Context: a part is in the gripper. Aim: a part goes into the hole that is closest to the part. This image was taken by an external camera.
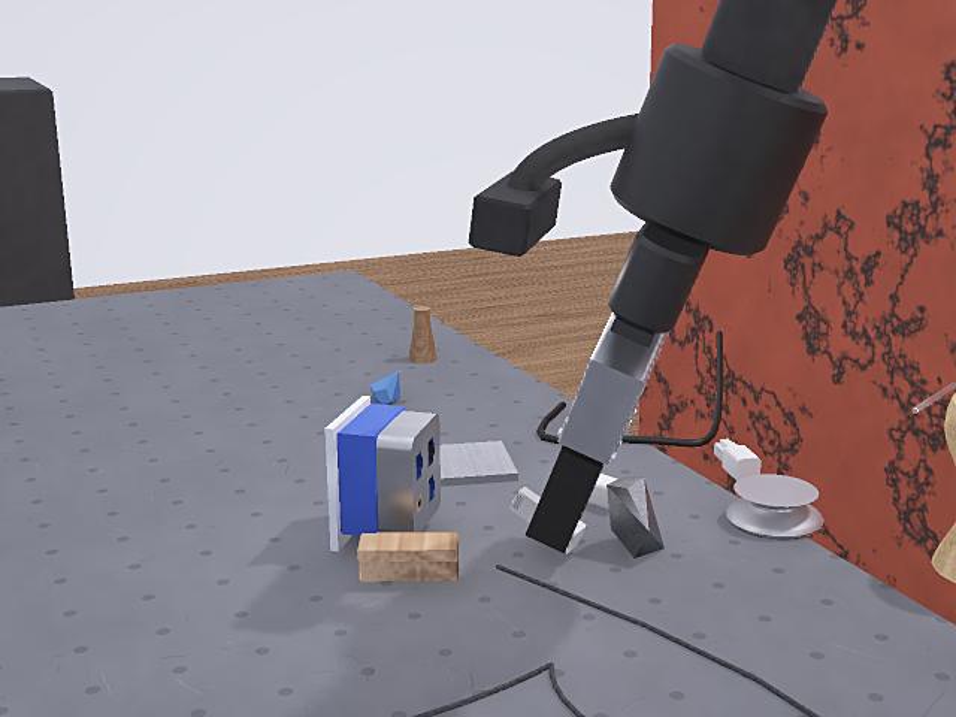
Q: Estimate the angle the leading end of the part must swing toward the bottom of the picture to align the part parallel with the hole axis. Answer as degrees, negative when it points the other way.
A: 29
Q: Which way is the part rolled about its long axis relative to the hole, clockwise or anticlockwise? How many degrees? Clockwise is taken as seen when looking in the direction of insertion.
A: Unclear from this view: somewhere between 8° clockwise and 21° anticlockwise. I'd look again from closer, or from another side.
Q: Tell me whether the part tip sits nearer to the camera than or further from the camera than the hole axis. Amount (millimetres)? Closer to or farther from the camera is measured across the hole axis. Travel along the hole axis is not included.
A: Hard to tell from this view: somewhere between 3 mm nearer and 8 mm further. I'd look again from closer, or from another side.
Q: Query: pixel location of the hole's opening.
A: (431, 488)
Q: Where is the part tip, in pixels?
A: (517, 497)
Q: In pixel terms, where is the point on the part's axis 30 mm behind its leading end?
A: (566, 533)
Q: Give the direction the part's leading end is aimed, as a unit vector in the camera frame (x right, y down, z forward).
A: [-0.79, -0.53, 0.32]
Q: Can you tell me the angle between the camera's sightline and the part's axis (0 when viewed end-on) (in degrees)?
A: 77°
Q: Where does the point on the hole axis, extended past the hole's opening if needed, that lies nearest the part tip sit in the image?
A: (517, 497)
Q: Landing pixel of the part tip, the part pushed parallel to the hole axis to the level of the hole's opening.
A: (431, 488)
